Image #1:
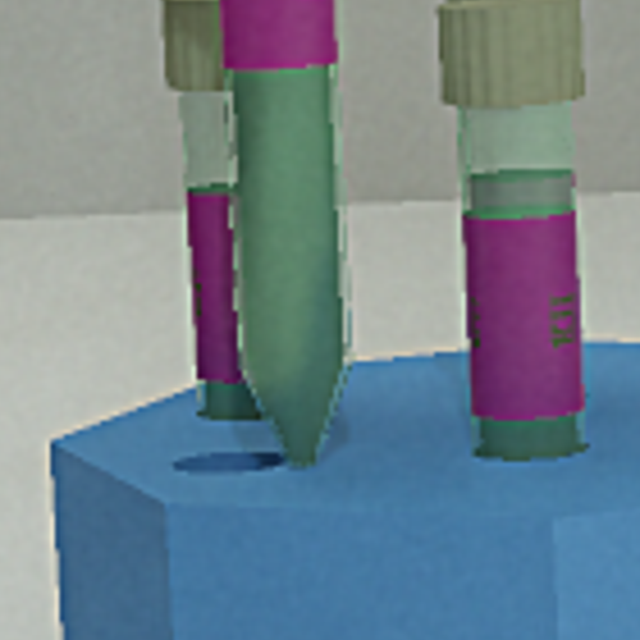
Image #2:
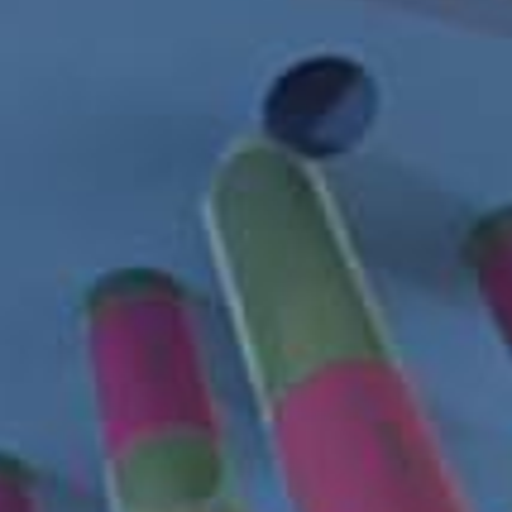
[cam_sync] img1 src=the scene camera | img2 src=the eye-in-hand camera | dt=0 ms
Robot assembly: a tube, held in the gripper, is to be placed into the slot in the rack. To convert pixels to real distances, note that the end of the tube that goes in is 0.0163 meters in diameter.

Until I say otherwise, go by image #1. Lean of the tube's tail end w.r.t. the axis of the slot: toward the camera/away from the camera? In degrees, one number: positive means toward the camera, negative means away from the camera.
0
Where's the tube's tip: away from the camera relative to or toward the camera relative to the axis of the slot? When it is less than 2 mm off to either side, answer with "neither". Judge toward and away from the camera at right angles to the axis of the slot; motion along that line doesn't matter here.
Toward
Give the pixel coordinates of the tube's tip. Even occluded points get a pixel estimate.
(302, 465)
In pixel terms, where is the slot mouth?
(231, 462)
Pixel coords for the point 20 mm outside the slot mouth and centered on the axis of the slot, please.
(223, 325)
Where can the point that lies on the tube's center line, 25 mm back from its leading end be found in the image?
(292, 292)
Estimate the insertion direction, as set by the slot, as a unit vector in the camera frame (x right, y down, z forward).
[0.05, 0.99, 0.14]
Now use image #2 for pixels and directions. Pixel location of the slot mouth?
(321, 108)
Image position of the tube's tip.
(242, 142)
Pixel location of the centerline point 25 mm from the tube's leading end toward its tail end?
(278, 242)
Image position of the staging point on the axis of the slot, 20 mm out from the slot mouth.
(356, 183)
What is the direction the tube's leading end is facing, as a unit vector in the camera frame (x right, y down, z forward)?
[-0.31, -0.68, 0.66]
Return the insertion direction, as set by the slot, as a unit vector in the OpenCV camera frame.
[-0.31, -0.68, 0.66]
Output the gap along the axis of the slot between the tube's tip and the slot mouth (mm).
0
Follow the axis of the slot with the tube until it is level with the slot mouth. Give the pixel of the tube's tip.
(242, 141)
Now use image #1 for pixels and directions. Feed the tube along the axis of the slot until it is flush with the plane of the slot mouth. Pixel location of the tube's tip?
(302, 466)
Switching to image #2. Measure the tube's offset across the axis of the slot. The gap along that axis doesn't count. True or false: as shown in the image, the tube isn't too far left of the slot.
False
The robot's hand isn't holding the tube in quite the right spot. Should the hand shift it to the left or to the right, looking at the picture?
It should shift it to the right.
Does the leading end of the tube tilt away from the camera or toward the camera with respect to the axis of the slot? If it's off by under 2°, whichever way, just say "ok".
ok
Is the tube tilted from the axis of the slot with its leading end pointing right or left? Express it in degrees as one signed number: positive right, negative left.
0
